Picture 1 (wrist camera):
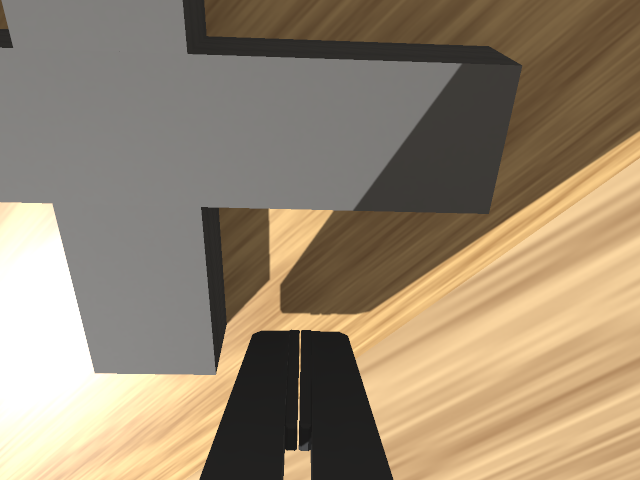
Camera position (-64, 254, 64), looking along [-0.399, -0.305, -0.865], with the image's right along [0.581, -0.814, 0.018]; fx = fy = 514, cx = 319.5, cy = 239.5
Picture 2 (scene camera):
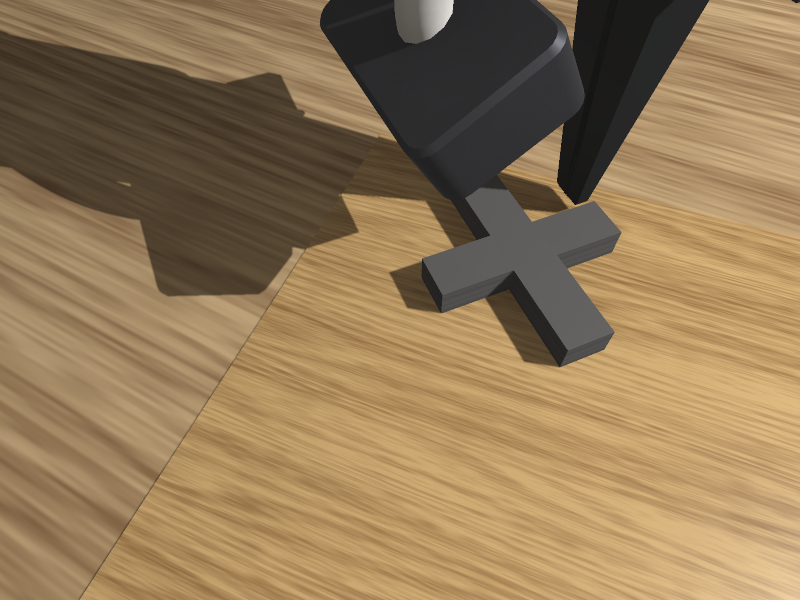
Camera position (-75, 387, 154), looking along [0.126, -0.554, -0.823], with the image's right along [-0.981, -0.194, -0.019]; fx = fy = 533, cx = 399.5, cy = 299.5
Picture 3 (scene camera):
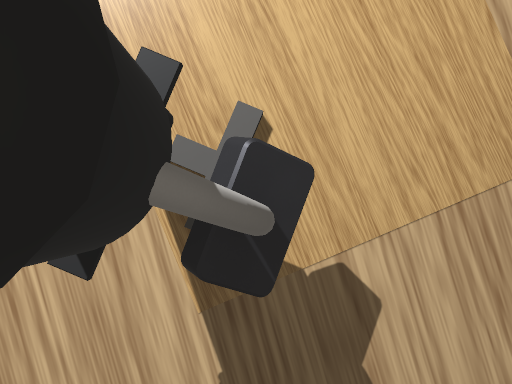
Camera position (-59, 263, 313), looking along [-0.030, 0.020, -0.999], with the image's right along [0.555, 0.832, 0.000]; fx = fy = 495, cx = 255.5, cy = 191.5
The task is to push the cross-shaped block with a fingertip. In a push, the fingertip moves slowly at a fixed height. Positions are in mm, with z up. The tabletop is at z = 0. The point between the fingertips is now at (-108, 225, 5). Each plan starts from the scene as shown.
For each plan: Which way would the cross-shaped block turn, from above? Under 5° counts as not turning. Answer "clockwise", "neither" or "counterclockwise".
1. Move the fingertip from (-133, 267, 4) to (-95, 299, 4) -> clockwise
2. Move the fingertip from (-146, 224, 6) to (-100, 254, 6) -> neither
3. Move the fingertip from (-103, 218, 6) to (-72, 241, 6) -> counterclockwise
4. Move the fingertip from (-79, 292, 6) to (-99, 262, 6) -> counterclockwise
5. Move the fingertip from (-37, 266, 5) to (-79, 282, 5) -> counterclockwise
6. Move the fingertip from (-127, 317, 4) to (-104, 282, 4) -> neither
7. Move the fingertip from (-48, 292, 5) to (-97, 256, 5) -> neither
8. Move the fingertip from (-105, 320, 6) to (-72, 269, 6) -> clockwise
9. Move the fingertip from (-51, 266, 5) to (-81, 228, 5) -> clockwise
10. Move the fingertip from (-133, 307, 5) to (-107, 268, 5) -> counterclockwise
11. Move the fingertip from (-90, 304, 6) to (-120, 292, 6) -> counterclockwise
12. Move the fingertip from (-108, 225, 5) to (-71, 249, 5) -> counterclockwise
